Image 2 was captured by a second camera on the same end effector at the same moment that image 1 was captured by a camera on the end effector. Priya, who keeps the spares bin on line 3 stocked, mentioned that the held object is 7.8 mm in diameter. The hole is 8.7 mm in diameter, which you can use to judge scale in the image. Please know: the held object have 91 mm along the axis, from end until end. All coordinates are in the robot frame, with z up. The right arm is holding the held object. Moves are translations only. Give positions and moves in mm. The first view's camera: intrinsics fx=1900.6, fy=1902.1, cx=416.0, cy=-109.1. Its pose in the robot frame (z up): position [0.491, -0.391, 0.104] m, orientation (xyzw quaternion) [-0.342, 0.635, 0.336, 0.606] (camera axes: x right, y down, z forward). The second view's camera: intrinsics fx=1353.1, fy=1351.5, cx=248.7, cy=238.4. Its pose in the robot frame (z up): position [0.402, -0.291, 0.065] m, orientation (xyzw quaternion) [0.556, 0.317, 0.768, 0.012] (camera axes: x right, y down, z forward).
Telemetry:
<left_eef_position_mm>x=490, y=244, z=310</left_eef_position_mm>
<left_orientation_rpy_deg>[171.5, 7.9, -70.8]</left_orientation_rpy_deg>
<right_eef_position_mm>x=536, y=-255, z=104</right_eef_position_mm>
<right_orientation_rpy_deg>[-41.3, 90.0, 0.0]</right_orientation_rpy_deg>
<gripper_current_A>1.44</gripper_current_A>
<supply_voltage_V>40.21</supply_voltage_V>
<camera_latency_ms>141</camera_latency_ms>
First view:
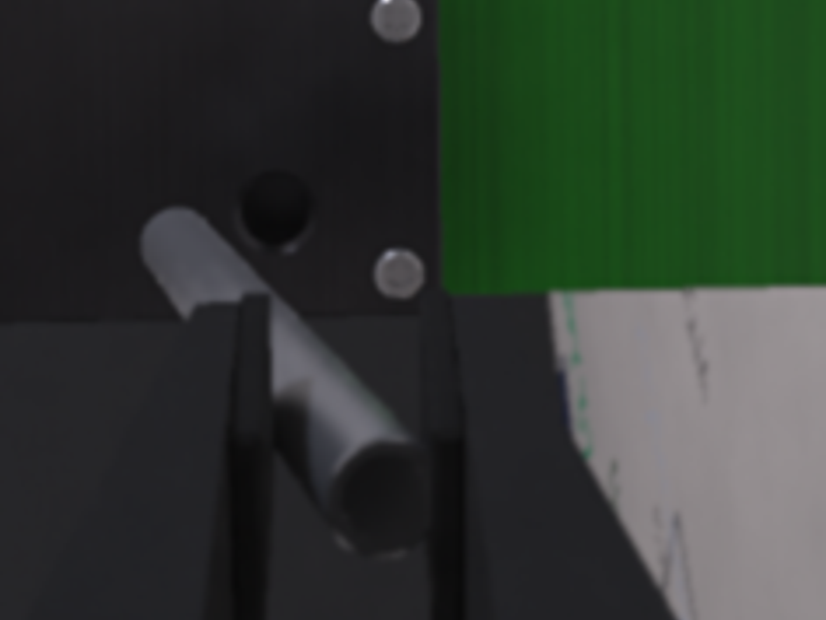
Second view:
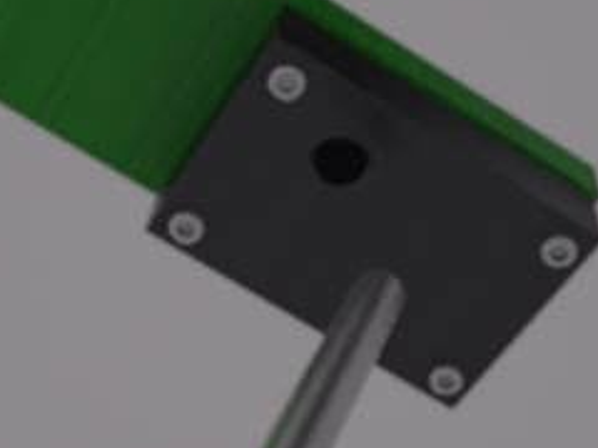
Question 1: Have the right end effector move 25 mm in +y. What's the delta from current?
x=0, y=25, z=0
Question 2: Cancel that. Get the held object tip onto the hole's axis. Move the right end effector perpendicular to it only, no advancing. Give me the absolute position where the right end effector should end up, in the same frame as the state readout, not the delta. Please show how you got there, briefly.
Now at x=536, y=-255, z=104
Move by x=-2, y=1, z=-10
x: 536 - 2 = 534
y: -255 + 1 = -254
z: 104 - 10 = 94
Answer: x=534, y=-254, z=94
